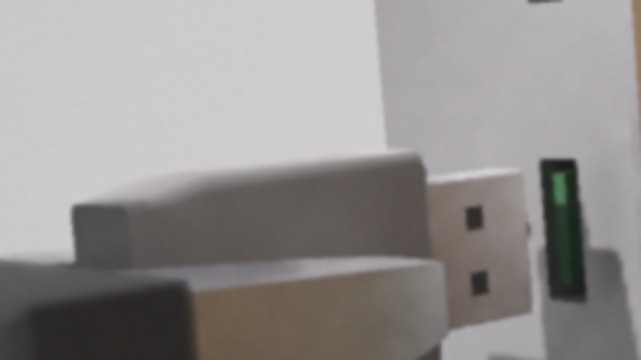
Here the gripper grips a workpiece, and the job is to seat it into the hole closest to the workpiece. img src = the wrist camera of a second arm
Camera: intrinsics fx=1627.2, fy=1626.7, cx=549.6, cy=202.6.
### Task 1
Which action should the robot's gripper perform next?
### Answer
It's lined up and straight, so guide it straight in.

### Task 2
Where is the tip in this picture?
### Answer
x=512, y=240

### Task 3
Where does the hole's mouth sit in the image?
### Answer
x=562, y=230

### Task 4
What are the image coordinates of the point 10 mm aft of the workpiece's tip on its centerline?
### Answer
x=417, y=257

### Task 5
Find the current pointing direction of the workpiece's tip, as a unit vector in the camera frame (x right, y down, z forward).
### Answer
[0.74, -0.12, 0.66]

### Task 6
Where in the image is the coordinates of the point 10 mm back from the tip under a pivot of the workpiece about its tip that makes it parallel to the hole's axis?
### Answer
x=417, y=256

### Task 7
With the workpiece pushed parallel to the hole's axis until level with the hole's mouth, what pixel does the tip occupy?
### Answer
x=563, y=231
